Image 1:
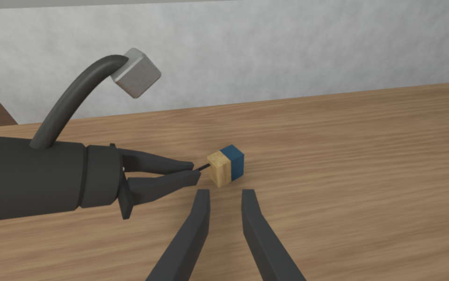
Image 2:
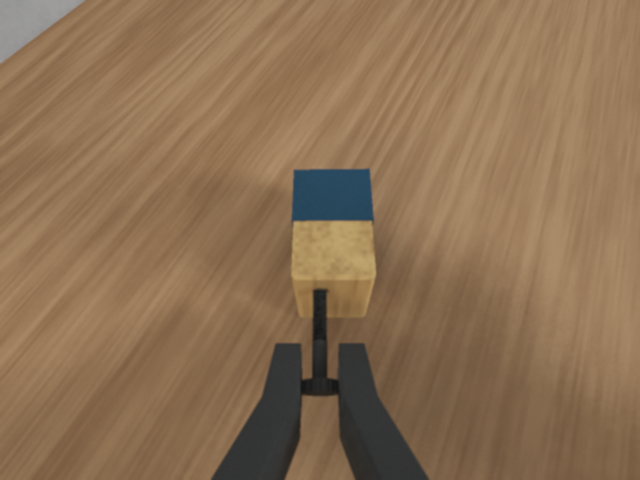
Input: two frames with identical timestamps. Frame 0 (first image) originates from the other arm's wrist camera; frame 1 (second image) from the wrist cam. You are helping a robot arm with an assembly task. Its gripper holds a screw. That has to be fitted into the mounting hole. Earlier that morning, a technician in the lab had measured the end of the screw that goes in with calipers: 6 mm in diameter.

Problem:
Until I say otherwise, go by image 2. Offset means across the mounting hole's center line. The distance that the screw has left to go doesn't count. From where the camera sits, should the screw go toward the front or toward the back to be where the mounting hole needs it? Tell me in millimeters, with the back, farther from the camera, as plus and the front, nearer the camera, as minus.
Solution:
+4.8 mm

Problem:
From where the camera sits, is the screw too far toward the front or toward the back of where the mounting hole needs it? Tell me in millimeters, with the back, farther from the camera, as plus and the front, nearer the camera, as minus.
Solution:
-4.8 mm
